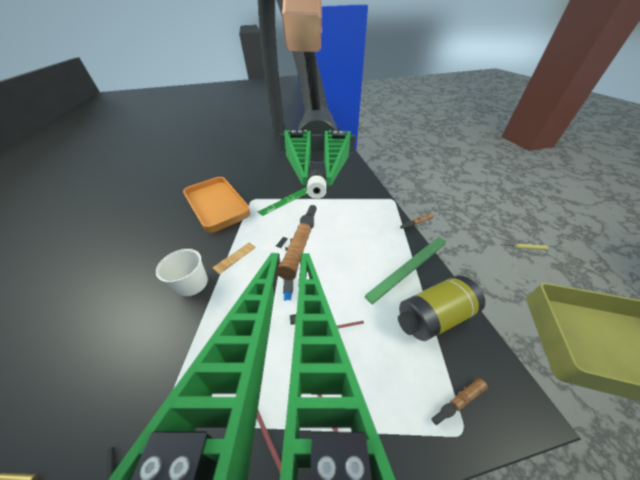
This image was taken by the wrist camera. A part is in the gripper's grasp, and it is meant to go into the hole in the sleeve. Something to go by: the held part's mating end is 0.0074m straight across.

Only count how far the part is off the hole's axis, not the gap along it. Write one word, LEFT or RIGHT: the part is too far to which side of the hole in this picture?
LEFT
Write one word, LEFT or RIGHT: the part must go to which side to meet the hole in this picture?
RIGHT
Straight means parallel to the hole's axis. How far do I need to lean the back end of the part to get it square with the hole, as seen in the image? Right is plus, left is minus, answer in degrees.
11°
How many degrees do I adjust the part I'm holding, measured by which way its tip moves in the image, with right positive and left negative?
-11°
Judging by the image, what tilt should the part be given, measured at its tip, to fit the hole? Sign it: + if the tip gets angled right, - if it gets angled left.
-11°
